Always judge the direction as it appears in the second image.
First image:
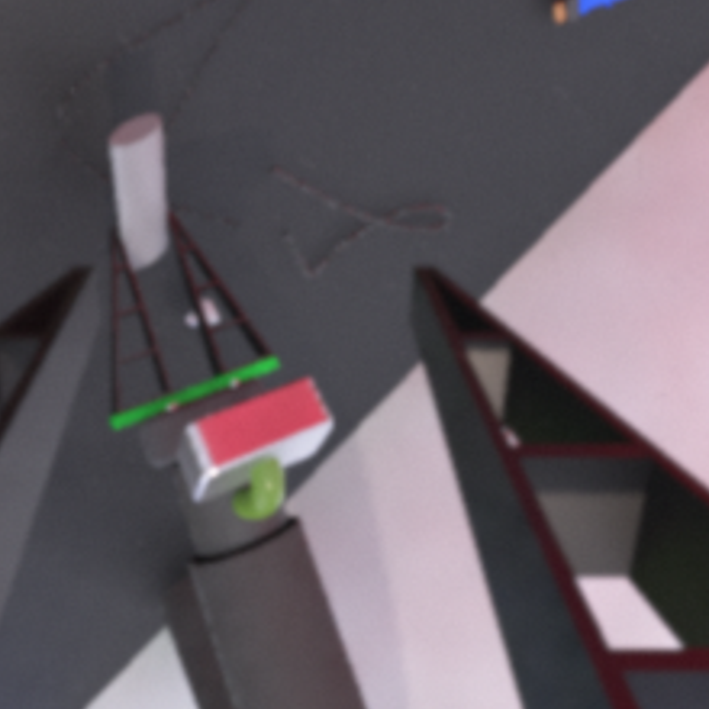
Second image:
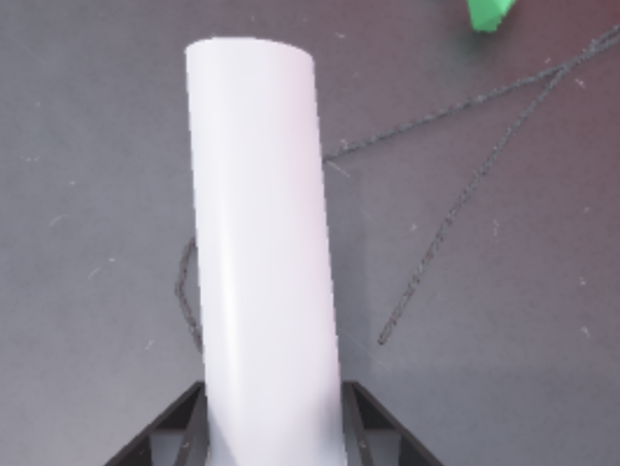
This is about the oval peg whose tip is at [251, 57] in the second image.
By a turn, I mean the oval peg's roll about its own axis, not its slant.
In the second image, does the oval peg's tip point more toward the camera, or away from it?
Away

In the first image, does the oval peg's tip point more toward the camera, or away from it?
Toward

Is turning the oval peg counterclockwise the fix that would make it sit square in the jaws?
Yes
